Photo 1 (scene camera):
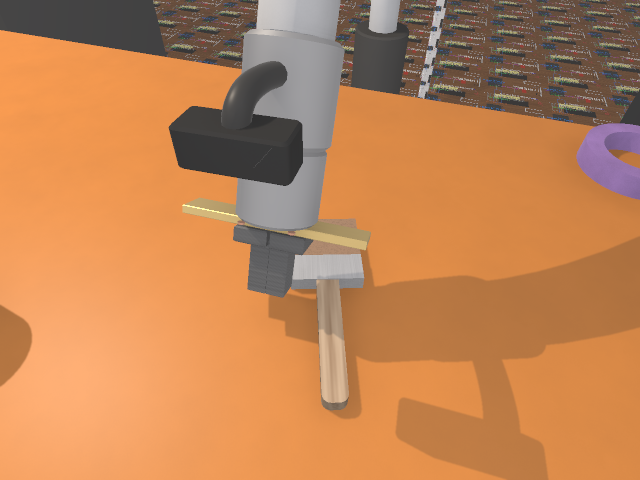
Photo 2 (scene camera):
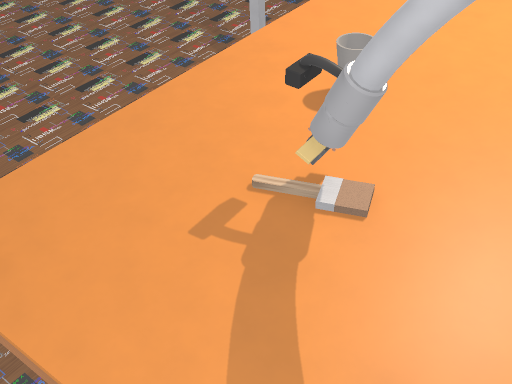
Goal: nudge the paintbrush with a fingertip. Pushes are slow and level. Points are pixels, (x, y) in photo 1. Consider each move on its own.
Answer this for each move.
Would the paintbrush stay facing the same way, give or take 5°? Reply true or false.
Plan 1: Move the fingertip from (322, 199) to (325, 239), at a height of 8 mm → true
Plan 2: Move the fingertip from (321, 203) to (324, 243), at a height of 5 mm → true
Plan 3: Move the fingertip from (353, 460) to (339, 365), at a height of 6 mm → true
